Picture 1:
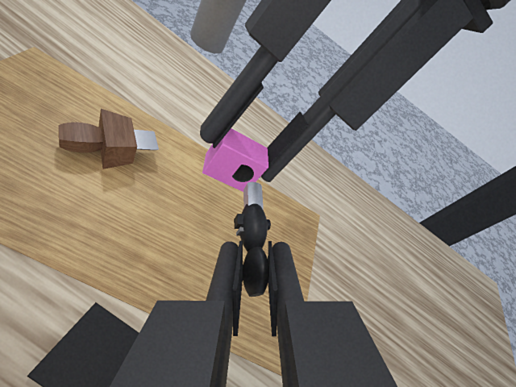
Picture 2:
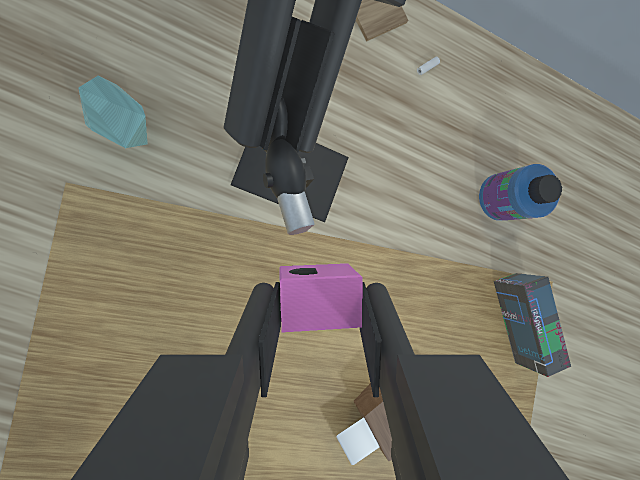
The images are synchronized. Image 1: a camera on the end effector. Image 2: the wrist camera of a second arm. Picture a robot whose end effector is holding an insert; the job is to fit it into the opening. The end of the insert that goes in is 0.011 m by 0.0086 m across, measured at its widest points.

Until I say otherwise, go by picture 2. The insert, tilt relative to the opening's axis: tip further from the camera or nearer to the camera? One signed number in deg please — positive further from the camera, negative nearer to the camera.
-17

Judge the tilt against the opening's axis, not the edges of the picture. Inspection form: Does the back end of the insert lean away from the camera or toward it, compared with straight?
The back end leans 17° away from the camera.

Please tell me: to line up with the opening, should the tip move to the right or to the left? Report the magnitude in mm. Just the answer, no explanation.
right, 0.9 mm

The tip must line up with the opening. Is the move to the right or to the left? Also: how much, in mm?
right, 0.9 mm

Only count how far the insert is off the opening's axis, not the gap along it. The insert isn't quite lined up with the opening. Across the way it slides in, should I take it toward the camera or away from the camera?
away

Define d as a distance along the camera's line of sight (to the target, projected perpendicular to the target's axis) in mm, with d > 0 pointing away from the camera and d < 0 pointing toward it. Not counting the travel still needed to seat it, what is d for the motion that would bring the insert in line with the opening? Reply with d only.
7.1

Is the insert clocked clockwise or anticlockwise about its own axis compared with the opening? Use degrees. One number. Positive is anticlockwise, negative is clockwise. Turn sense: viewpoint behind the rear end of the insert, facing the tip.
18

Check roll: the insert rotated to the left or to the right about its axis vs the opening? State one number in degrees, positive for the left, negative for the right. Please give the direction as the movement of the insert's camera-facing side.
-18

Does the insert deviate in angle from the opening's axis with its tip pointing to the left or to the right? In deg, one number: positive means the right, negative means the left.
15

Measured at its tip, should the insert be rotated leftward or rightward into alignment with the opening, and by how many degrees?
Leftward, 15°
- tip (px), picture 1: (251,186)
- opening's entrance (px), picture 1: (242,173)
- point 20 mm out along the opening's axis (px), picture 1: (241,198)
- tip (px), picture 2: (302,230)
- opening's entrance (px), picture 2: (306,271)
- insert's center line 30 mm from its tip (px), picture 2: (279,153)
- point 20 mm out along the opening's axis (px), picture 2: (304,218)
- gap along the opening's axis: 16.5 mm
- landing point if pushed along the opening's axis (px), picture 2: (303,275)
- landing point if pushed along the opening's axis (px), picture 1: (251,166)
